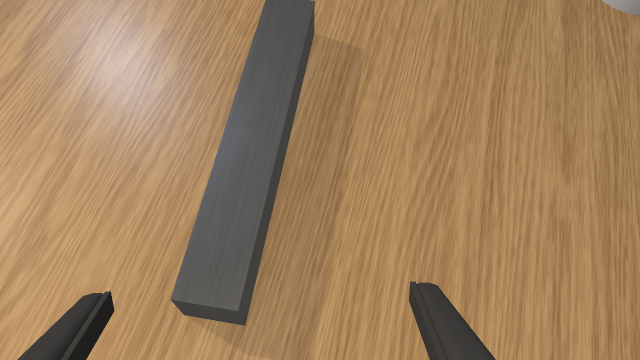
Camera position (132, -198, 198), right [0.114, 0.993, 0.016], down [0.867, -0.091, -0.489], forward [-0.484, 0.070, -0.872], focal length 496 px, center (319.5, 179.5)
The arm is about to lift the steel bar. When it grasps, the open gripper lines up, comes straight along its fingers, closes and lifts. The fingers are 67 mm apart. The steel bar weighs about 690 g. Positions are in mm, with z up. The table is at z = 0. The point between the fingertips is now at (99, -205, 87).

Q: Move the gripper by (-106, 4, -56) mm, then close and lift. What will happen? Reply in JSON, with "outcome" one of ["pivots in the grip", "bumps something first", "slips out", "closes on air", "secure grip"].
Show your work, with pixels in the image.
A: Open fingertips: (191, 91) and (347, 88)
Their height above the table: 31 mm
Way in: clear.
Between the pads: nothing. They close 9 mm to the side of it.
Answer: {"outcome": "closes on air"}

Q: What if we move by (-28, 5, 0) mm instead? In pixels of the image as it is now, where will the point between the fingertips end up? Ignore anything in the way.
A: (276, 186)

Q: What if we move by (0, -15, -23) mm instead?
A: (214, 326)

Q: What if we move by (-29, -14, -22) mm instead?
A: (215, 224)

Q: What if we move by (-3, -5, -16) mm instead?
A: (247, 302)
